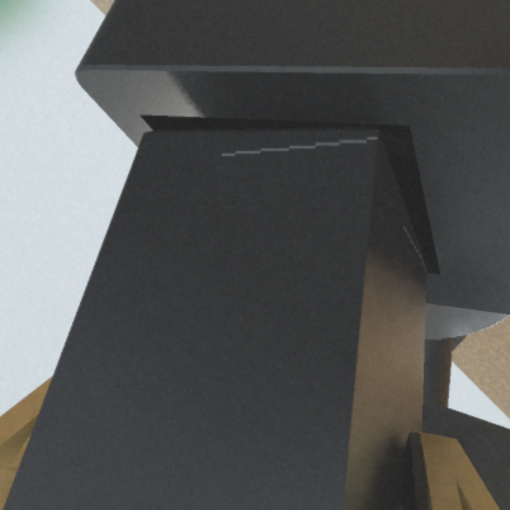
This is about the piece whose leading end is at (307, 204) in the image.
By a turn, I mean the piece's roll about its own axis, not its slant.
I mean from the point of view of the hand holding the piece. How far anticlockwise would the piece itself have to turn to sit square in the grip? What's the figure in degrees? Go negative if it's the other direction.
-20.7
